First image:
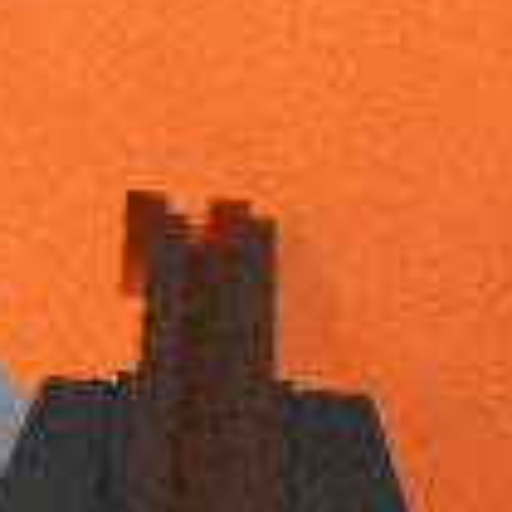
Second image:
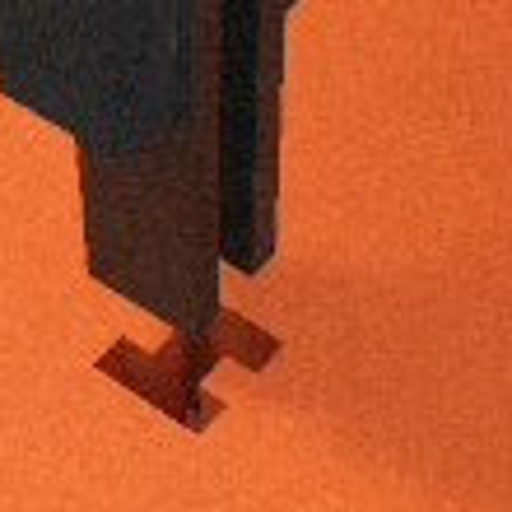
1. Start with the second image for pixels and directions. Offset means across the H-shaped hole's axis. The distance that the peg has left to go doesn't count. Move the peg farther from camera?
No
